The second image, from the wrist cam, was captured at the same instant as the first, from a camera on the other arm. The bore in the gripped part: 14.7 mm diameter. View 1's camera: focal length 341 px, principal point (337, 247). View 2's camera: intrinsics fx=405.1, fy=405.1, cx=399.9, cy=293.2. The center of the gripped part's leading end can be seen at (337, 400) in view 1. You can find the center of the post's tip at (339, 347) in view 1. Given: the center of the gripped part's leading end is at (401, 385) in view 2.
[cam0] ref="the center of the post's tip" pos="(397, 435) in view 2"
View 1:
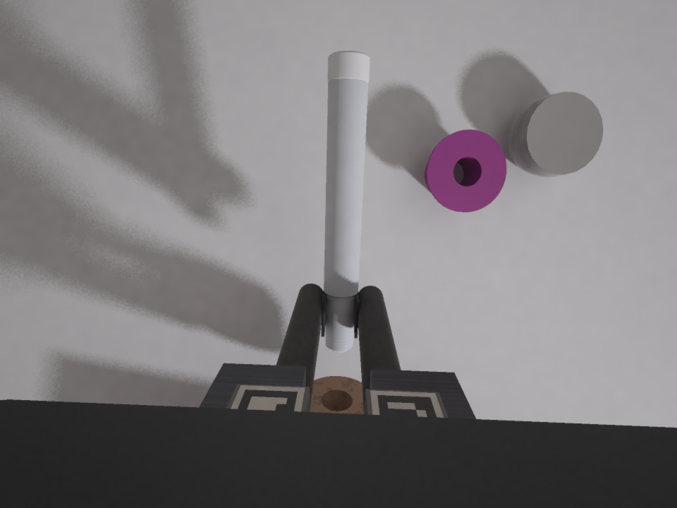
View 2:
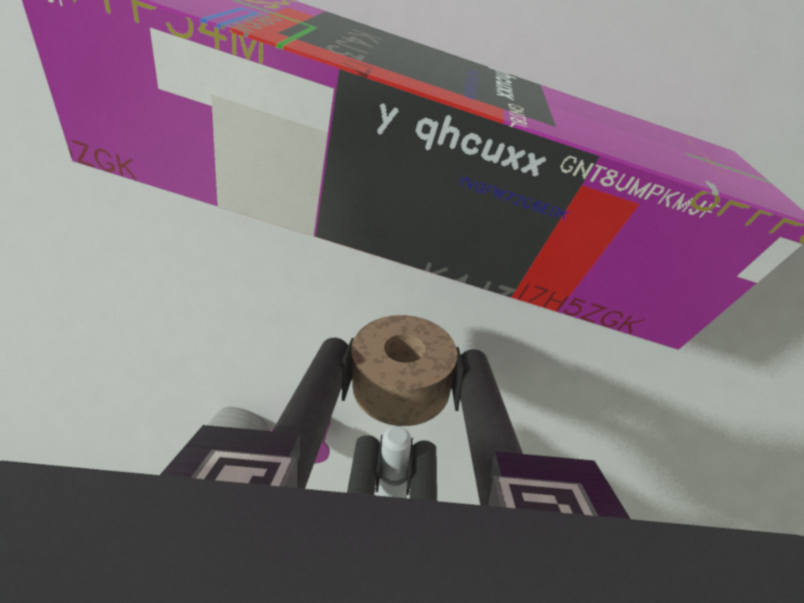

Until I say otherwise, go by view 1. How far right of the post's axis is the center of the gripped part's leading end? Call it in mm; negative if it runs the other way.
-0.1

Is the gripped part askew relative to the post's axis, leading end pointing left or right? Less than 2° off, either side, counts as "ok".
ok

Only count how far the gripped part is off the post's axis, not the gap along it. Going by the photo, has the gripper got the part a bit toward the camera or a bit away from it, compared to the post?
A bit away from the camera, 2.1 mm.
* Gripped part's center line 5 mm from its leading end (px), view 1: (336, 409)
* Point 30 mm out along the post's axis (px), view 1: (337, 405)
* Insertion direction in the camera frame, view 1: [0.03, -0.97, -0.25]
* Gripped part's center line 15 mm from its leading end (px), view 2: (403, 357)
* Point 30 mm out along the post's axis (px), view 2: (401, 387)
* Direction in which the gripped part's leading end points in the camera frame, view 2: [-0.05, 0.81, 0.58]
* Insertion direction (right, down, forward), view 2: [-0.05, 0.81, 0.58]
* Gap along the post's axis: 28.7 mm
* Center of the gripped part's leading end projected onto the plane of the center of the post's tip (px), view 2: (397, 431)
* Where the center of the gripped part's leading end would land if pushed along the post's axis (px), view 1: (338, 345)
